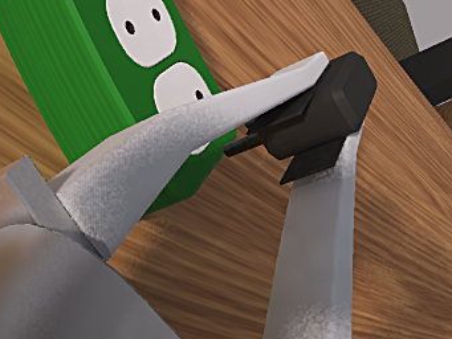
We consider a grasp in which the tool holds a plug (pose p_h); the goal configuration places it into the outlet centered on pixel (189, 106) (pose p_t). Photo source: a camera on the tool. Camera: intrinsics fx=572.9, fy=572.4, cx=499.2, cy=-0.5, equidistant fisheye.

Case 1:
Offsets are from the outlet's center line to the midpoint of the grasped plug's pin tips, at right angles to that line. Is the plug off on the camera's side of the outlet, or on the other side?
the other side

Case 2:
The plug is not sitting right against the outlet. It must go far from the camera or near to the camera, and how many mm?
Near to the camera, by 6.2 mm.

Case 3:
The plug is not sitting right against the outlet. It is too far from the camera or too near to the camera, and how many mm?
Too far from the camera, by 6.2 mm.

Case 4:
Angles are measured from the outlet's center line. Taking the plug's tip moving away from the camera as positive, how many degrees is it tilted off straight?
7°

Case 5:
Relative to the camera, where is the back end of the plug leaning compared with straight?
Toward the camera

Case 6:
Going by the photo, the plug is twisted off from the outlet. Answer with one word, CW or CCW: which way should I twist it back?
CW

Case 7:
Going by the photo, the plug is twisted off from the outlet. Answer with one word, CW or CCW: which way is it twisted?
CCW

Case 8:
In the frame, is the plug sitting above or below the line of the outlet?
Below

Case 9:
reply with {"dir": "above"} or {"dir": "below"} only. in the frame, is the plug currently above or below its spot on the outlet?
{"dir": "below"}

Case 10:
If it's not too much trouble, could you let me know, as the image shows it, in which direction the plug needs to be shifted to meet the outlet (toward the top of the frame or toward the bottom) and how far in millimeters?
Toward the top of the frame, 16.4 mm
